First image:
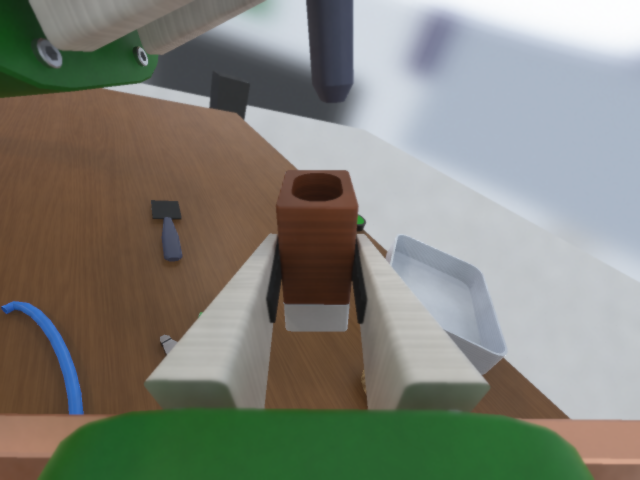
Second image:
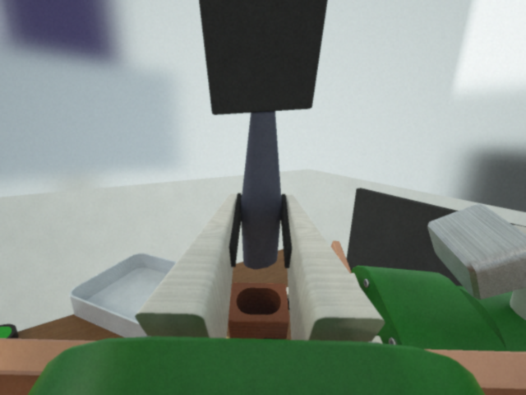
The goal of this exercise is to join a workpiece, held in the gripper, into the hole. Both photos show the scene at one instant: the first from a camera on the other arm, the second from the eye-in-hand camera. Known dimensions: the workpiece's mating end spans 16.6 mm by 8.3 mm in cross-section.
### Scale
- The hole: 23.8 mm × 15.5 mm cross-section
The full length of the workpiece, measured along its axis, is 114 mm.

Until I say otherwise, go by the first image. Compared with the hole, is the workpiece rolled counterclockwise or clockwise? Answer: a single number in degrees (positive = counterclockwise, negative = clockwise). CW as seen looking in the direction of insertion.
14
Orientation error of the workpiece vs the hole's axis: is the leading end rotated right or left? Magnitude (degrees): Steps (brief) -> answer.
Leading end at [332, 100]
10 mm back along its center line: [330, 55]
If it were straight, that would be at [333, 55]
The difference has a component of 3.2 px left
At about 4.07 px/mm, that's 3.2 / 4.07 = 0.8 mm
Its tail end leans asin(0.8 / 10) = 5° that way, so its leading end points right
=> right, 5°
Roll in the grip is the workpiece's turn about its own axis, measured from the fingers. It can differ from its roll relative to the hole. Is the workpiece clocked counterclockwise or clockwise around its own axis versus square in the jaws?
counterclockwise
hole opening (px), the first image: [317, 185]
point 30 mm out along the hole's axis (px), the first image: [317, 74]
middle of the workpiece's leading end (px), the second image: [260, 264]
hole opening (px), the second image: [258, 300]
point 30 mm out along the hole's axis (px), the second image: [259, 262]
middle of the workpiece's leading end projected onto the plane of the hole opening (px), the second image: [259, 294]
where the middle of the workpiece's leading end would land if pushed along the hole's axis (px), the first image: [329, 186]
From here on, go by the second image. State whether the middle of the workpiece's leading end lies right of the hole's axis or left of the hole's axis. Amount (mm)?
right, 0.5 mm
